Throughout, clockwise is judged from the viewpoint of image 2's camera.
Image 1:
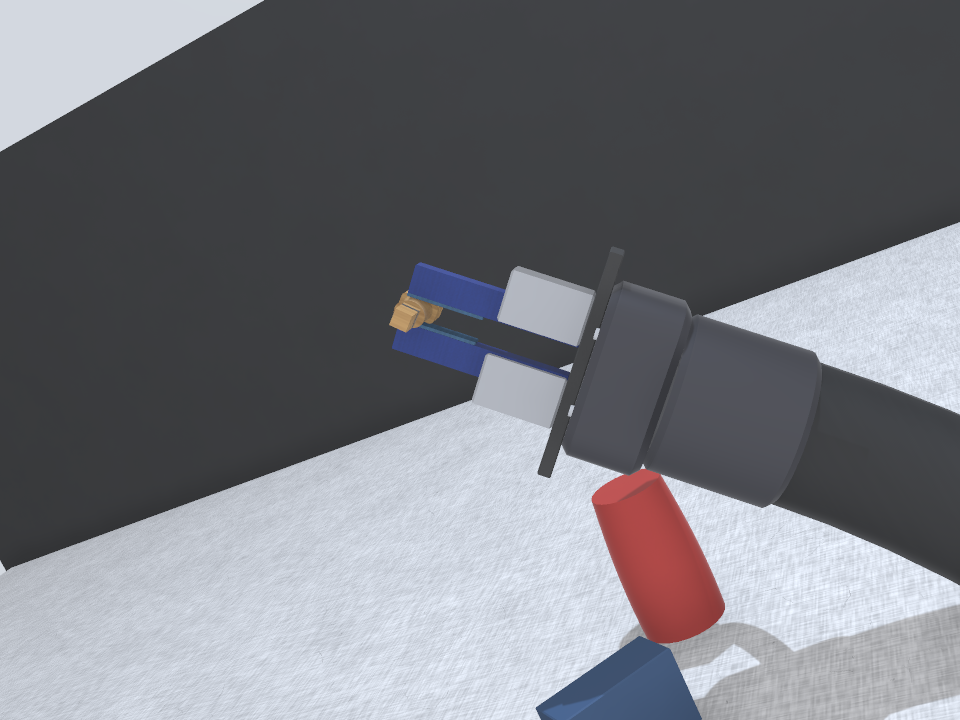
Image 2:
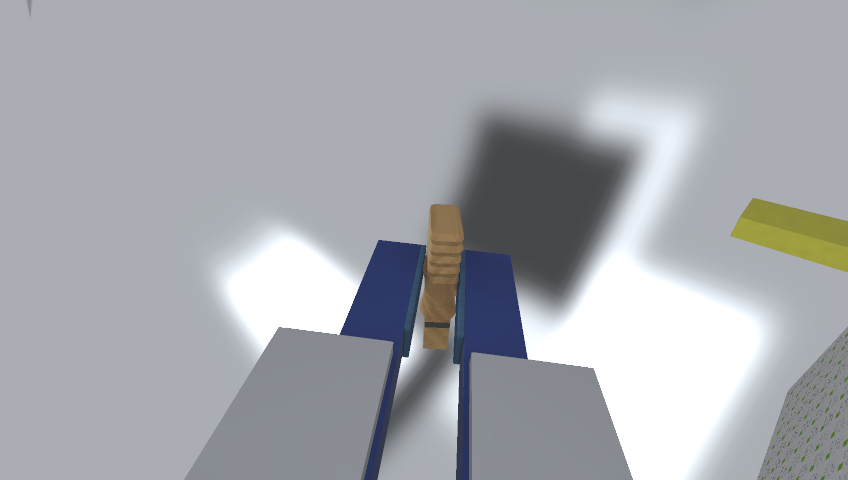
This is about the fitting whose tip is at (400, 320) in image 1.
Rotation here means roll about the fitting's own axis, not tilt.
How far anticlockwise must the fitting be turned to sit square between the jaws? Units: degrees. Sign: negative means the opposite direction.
-6
